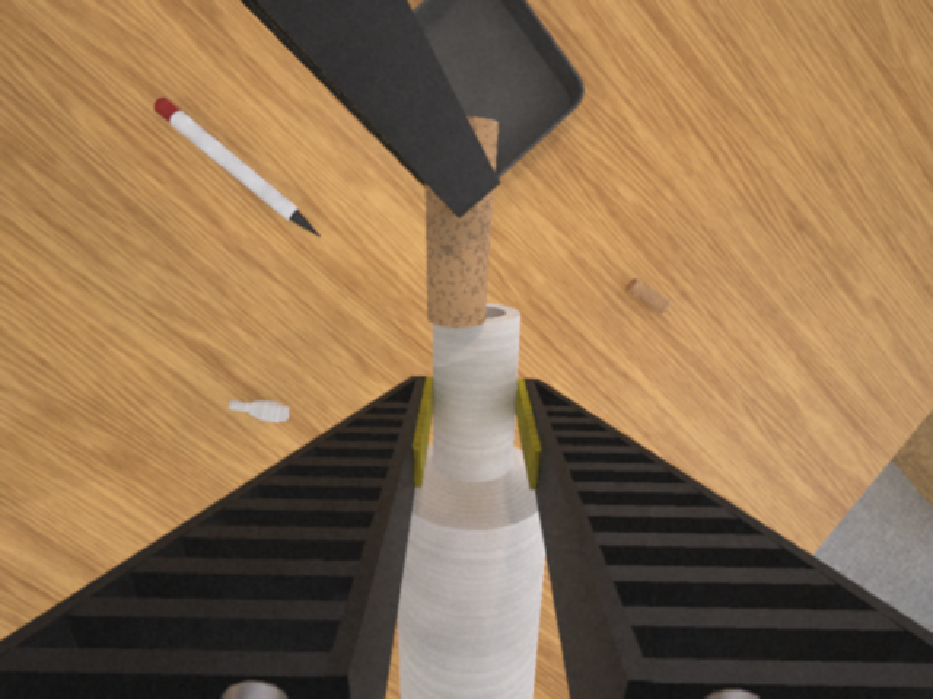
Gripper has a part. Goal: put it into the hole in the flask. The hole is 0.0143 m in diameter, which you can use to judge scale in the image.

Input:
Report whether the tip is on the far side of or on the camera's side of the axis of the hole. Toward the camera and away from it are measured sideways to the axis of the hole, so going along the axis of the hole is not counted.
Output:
camera's side

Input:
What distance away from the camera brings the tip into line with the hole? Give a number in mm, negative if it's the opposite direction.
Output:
9.6

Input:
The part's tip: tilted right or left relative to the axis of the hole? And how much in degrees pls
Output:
1 deg left

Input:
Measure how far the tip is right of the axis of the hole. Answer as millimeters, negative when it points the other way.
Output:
-4.6

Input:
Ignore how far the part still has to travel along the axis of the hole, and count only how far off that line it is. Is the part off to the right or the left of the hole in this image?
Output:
The left

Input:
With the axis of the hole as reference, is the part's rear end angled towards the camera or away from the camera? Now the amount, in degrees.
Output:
1 deg towards

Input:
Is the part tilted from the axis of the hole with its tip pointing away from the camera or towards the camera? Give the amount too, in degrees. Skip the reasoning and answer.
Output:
1 deg away

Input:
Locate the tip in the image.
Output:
[456, 319]

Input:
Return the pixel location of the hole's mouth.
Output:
[476, 311]

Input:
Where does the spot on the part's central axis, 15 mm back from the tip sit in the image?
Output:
[457, 250]

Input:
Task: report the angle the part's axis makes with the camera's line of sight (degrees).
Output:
75

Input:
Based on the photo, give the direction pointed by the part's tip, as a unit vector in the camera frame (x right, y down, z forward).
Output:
[-0.03, 0.95, 0.32]

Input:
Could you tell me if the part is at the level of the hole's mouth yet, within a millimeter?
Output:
yes

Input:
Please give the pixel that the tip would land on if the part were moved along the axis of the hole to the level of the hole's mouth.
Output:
[456, 320]

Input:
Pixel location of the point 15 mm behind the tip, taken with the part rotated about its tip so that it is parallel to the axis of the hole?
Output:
[457, 249]
